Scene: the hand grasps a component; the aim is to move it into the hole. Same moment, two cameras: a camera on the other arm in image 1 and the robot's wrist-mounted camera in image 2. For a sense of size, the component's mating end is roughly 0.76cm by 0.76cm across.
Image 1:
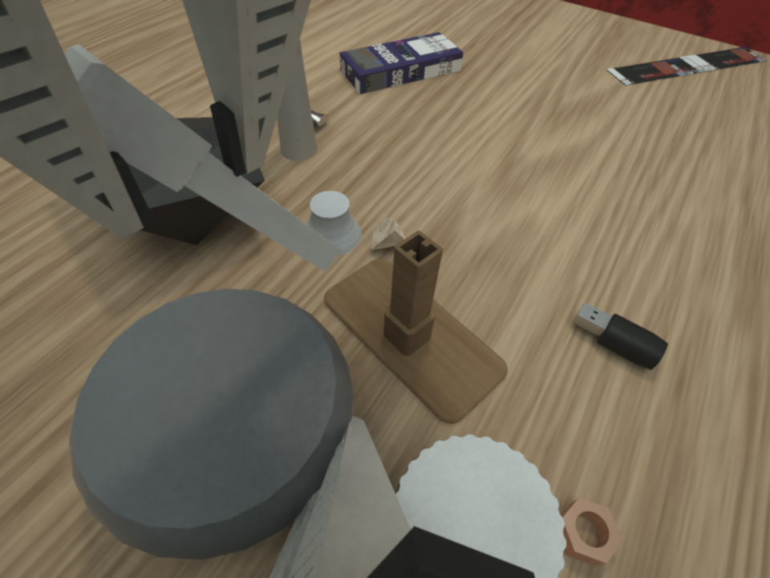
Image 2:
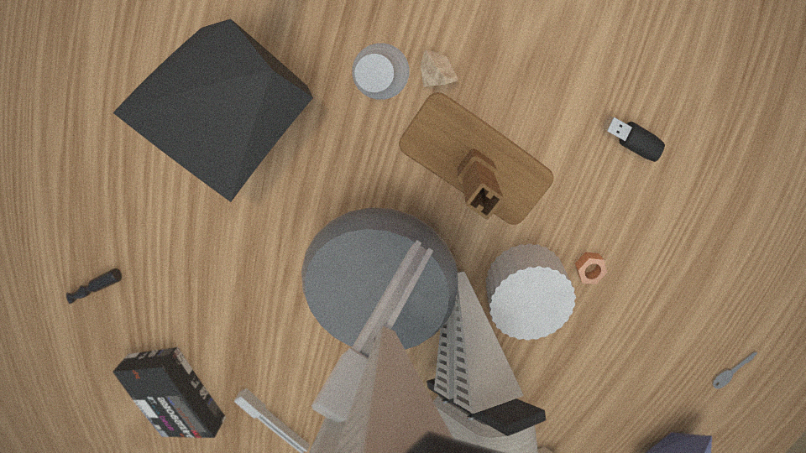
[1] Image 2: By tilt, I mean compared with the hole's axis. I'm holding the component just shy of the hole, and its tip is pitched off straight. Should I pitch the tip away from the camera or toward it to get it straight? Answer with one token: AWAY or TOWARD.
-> AWAY
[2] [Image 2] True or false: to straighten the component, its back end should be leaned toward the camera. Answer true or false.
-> true
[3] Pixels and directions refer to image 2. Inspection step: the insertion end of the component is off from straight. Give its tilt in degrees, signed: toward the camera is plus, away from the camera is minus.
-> 23°
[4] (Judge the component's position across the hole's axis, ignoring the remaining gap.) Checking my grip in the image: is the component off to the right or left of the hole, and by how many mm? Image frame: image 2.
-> Left, 26.0 mm
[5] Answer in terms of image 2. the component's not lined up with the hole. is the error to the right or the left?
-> to the left
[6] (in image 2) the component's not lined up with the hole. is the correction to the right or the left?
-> to the right
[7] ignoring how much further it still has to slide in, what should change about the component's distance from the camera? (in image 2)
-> make it closer
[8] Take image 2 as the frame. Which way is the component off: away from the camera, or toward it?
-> away
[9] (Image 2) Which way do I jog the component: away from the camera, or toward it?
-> toward
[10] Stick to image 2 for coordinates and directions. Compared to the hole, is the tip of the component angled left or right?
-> Right.
